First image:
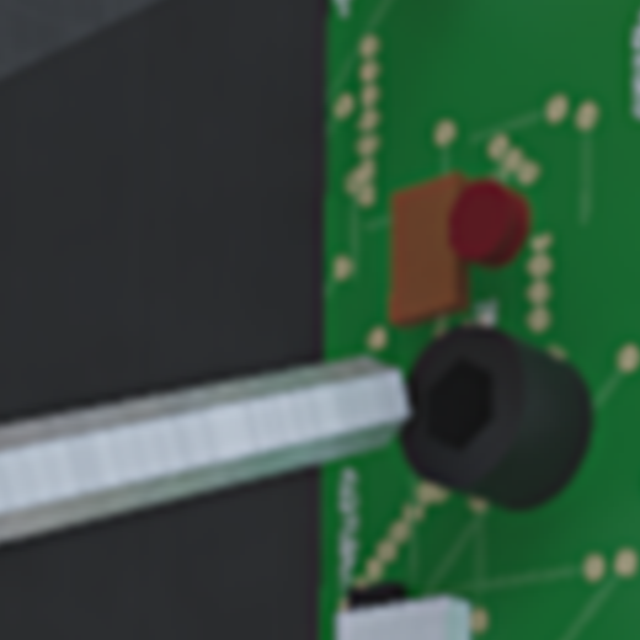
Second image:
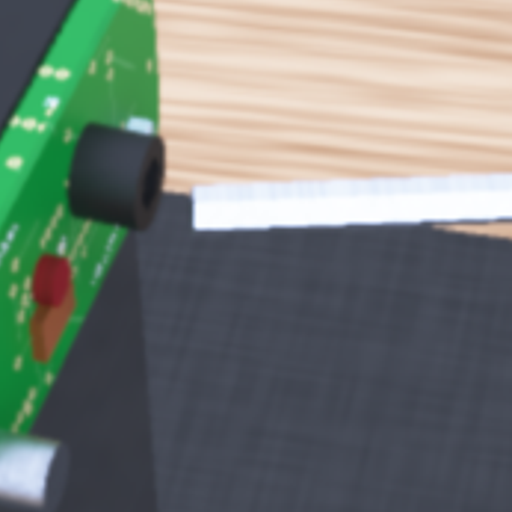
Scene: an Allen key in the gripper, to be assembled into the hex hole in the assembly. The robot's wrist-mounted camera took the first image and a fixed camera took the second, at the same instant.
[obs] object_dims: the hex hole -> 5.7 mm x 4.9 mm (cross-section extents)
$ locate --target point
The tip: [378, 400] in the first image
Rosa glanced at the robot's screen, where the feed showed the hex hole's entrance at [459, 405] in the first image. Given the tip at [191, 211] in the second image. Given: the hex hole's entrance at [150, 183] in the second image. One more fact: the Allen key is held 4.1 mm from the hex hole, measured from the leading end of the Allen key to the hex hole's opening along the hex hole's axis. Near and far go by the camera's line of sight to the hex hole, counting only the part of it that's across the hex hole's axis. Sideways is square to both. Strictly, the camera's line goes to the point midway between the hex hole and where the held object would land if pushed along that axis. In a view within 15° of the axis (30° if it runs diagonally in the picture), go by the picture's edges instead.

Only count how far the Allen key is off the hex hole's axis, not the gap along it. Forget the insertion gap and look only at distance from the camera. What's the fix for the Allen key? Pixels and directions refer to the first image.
Move it toward the camera.
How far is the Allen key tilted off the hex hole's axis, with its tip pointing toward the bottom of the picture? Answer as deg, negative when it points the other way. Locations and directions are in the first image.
-20
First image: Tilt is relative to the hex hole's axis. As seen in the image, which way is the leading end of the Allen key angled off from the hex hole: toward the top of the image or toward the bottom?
top
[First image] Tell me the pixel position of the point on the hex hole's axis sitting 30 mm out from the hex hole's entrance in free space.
[59, 247]
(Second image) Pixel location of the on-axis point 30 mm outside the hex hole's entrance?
[443, 243]
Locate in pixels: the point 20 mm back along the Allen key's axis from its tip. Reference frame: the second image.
[390, 203]
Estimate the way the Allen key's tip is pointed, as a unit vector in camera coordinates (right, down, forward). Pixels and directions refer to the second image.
[-0.99, 0.05, -0.10]
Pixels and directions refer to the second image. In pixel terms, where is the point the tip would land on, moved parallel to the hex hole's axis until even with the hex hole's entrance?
[152, 203]
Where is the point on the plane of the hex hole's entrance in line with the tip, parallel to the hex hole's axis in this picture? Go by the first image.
[422, 417]
